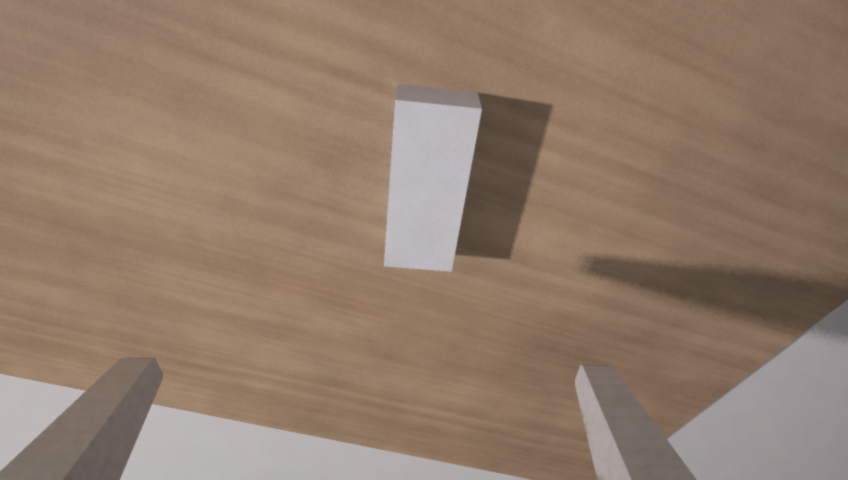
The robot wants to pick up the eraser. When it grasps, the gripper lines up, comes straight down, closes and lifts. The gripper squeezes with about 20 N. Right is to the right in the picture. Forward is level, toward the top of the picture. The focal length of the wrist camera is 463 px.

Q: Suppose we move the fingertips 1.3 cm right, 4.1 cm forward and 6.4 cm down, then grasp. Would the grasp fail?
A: No.
